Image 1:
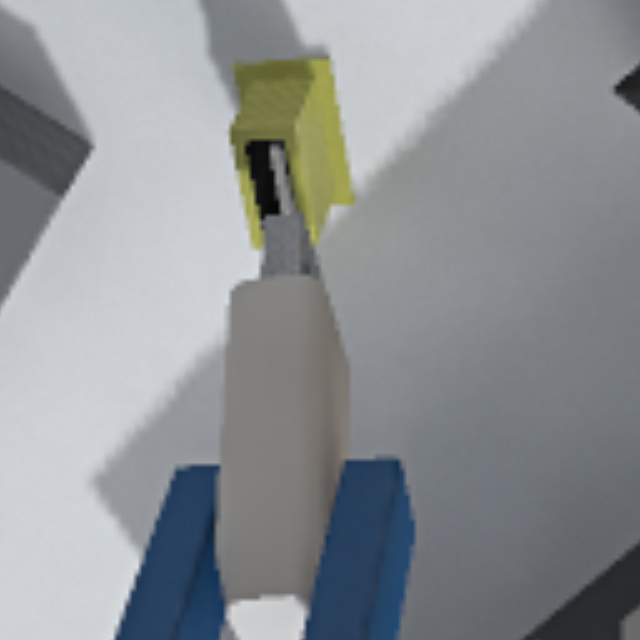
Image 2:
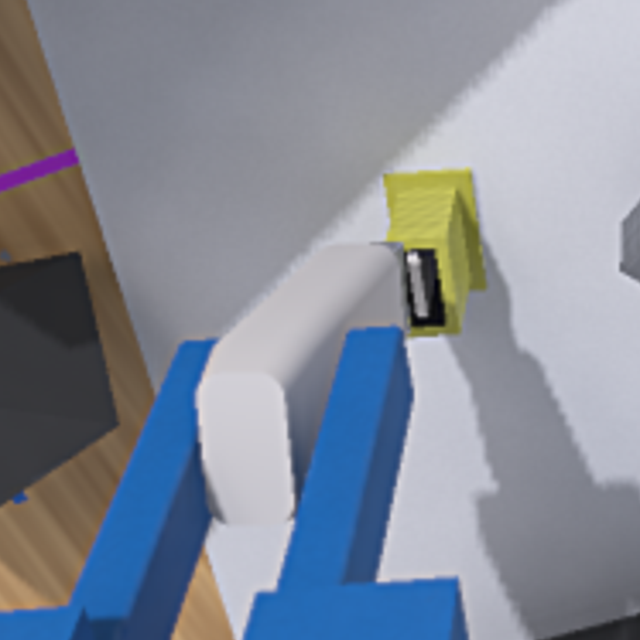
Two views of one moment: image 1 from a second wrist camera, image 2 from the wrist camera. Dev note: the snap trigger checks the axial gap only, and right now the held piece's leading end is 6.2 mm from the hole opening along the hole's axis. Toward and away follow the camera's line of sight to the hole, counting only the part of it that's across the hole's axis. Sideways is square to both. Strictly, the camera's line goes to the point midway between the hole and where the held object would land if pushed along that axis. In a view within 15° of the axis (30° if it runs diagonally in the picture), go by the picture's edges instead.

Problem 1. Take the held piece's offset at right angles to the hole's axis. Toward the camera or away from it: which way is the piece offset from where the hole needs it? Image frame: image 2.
Toward
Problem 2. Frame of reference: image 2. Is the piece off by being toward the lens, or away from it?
Toward the lens, 3 mm.
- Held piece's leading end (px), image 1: (294, 250)
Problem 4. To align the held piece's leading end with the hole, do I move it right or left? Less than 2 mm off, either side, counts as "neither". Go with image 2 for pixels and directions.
Right
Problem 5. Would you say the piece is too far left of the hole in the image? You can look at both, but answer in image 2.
Yes
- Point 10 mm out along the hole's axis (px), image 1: (255, 232)
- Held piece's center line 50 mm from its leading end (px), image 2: (246, 449)
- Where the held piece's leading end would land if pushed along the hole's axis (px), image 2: (396, 260)
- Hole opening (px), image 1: (273, 188)
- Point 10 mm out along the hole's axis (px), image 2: (413, 334)
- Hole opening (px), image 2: (423, 288)
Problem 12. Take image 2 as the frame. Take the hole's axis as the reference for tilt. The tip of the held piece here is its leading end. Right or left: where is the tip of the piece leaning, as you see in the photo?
right
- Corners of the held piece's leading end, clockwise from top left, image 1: (263, 214), (303, 210), (324, 284), (286, 288)
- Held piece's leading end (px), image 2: (389, 287)
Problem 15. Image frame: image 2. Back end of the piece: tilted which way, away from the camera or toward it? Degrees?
Toward the camera, 14°
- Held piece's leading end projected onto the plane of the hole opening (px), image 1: (304, 222)
